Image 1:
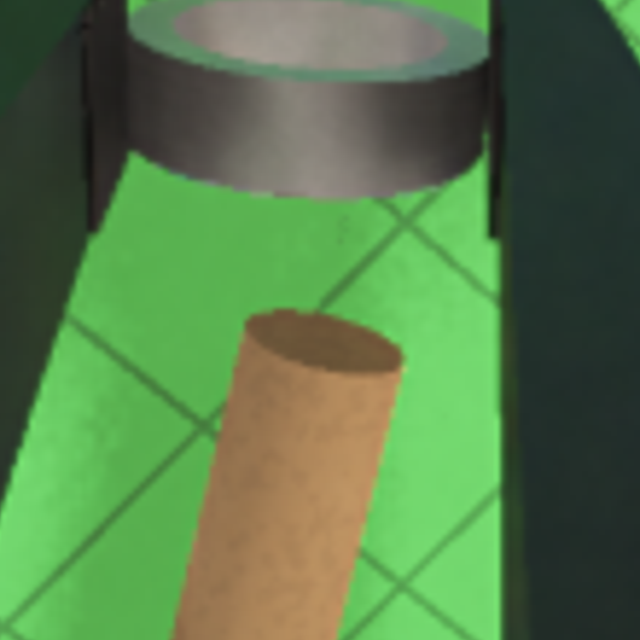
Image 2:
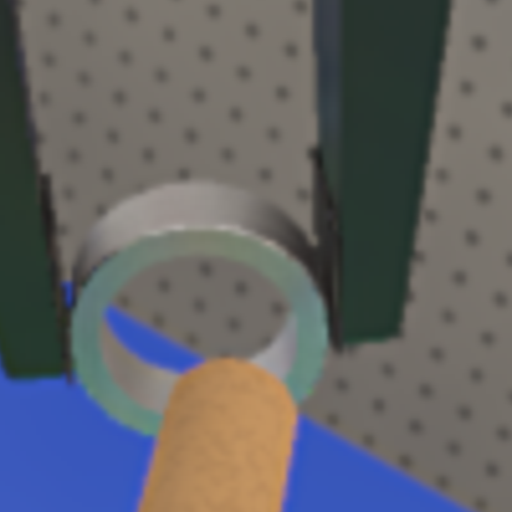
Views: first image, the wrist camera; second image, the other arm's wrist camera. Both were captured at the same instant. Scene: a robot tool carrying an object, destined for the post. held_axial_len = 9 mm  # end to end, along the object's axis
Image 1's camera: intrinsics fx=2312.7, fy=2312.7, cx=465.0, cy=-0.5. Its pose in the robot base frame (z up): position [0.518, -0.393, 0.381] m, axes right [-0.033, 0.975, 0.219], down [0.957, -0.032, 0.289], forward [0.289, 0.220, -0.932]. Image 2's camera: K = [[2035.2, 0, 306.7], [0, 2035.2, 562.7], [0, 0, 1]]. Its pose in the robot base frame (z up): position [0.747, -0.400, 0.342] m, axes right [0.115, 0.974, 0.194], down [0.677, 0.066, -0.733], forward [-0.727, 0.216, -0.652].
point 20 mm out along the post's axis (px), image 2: [255, 309]
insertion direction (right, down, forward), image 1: [-0.24, 0.95, 0.18]
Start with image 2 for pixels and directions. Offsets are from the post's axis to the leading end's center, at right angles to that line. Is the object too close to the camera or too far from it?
Too far
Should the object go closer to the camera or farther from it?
Closer
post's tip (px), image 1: [325, 341]
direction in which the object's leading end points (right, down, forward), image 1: [-0.09, 0.97, 0.24]
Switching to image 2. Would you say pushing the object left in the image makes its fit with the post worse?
Yes
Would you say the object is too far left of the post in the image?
Yes
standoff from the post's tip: 14.7 mm
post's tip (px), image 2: [231, 414]
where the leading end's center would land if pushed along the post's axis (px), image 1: [259, 323]
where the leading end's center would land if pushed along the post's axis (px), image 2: [179, 418]
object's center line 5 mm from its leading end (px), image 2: [198, 313]
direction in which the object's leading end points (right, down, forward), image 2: [0.06, 0.64, -0.77]
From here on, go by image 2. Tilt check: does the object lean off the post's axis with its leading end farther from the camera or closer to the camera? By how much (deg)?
0 degrees
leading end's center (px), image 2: [199, 340]
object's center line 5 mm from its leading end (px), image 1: [307, 77]
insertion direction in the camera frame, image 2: [-0.09, 0.61, -0.79]
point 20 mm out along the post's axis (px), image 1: [386, 91]
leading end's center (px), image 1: [302, 141]
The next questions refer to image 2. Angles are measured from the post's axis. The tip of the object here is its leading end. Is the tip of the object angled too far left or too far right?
Too far right
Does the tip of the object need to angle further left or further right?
Further left
